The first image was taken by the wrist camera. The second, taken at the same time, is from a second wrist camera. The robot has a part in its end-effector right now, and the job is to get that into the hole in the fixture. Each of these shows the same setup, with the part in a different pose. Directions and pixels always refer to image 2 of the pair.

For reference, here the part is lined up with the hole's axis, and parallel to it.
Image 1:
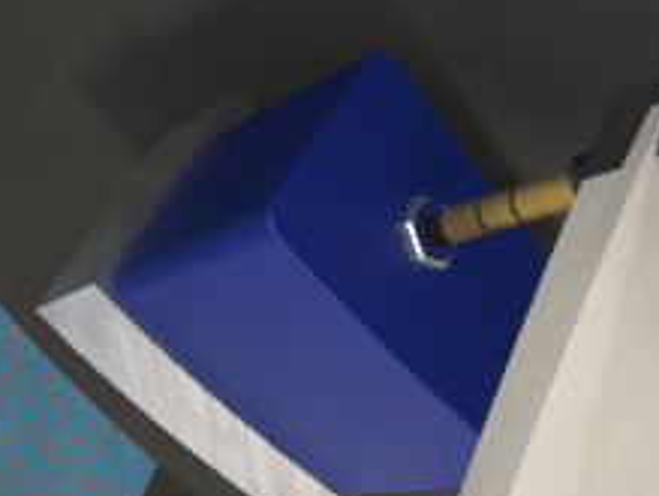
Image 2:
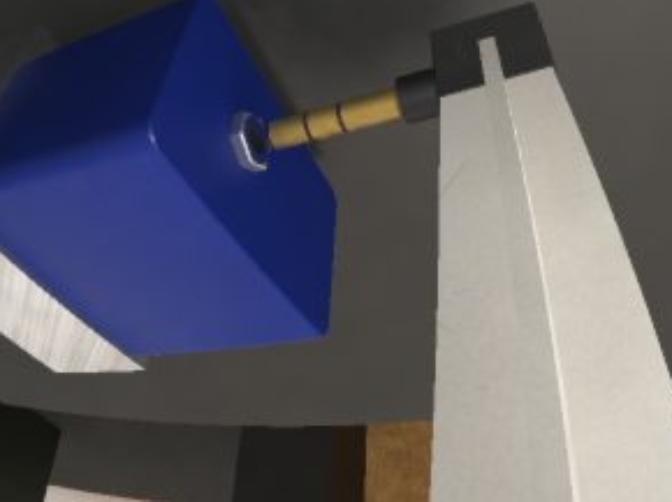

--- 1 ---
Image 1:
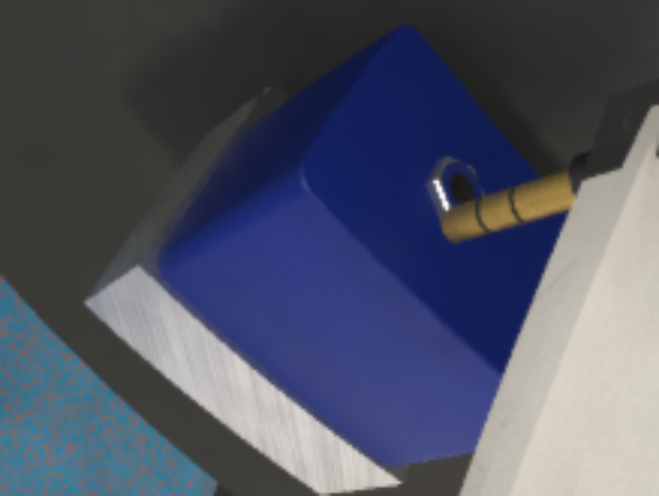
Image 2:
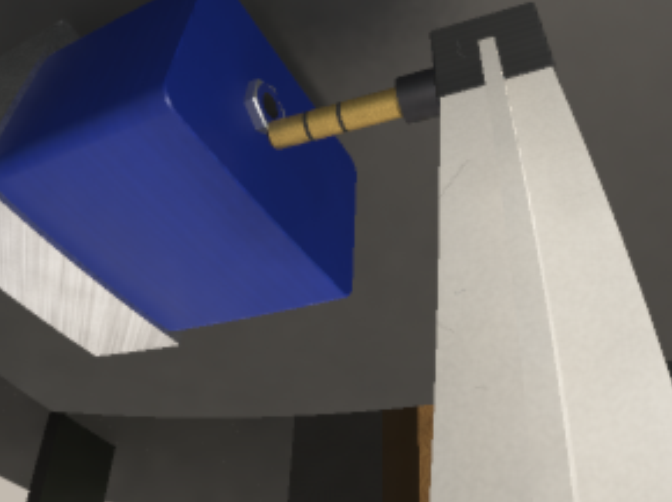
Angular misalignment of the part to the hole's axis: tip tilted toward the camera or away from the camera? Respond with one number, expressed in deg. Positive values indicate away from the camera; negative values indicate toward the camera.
-3

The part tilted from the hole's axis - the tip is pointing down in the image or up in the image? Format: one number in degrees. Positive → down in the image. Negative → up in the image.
-4

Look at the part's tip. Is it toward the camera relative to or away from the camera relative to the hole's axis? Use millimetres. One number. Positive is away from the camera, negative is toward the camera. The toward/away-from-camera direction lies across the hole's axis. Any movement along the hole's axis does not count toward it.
-9
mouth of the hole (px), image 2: [270, 105]
